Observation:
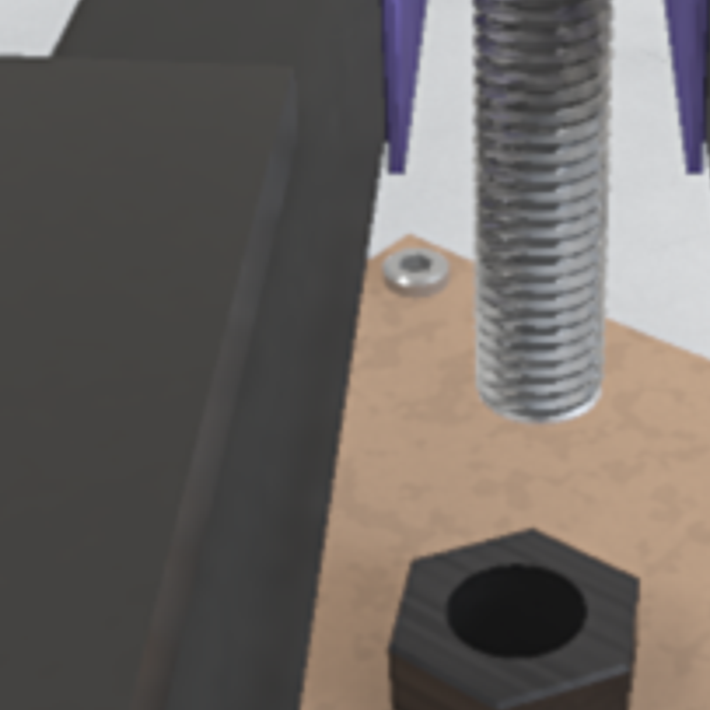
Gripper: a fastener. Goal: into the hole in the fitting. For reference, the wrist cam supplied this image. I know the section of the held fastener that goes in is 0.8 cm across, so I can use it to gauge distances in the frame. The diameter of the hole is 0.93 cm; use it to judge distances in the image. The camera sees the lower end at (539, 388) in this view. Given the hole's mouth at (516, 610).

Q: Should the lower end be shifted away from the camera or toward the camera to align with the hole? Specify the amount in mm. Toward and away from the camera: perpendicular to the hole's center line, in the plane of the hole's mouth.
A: Toward, 2.4 mm

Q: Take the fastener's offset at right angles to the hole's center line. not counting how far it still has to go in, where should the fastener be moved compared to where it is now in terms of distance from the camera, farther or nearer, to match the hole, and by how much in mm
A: nearer, 2.4 mm

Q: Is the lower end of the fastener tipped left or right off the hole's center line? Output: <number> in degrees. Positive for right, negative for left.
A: 0

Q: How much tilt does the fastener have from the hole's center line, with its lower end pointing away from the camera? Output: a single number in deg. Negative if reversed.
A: 0

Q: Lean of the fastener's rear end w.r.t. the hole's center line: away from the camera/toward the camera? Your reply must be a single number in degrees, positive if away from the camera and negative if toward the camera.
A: 0

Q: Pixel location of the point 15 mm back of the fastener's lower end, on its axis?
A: (541, 191)

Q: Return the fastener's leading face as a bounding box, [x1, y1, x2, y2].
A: [477, 351, 601, 427]

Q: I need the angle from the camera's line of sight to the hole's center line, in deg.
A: 45°

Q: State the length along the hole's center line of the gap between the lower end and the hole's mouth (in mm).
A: 17.6 mm

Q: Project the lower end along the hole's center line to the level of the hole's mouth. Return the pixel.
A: (539, 585)
